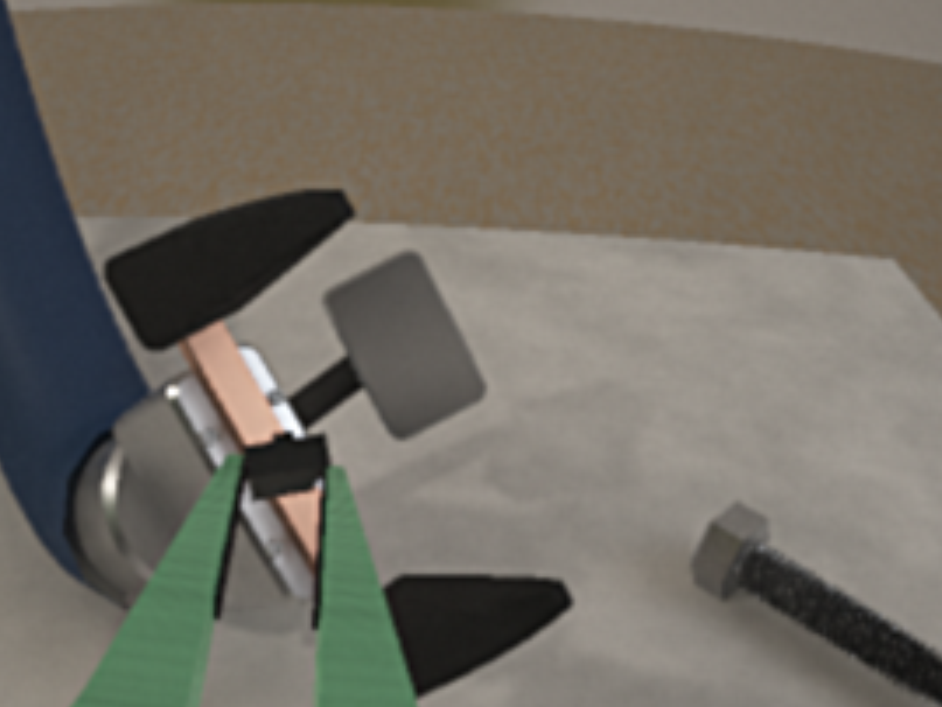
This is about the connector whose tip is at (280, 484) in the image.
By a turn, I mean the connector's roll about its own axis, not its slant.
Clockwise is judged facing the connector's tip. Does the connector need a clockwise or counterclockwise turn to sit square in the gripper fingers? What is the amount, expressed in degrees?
16.1° counterclockwise
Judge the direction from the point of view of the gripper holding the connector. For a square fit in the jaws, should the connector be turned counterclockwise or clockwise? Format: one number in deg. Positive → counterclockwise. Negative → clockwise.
-16.1
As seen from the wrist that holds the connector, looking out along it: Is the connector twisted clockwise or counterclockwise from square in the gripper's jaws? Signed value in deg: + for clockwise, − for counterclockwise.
-16.1
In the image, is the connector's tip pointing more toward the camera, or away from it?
Away
